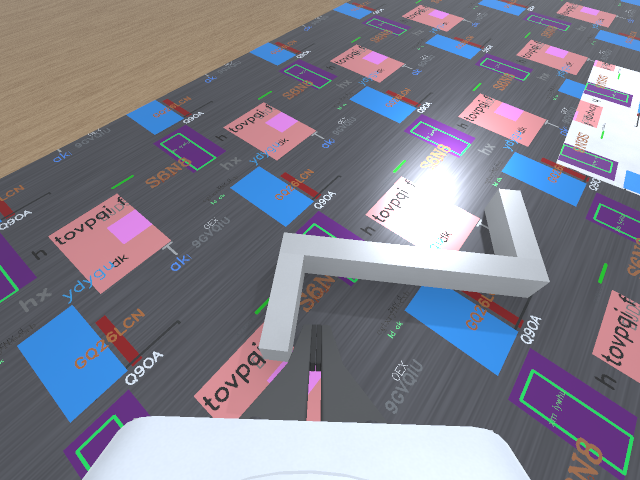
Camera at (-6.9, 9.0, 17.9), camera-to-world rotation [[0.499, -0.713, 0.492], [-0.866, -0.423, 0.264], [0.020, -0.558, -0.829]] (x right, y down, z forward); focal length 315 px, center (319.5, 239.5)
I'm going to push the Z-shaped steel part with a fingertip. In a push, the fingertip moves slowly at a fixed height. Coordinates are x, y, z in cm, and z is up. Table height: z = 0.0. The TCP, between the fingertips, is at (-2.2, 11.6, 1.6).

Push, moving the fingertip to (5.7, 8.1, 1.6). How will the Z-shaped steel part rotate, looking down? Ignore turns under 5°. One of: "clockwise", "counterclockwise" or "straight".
straight
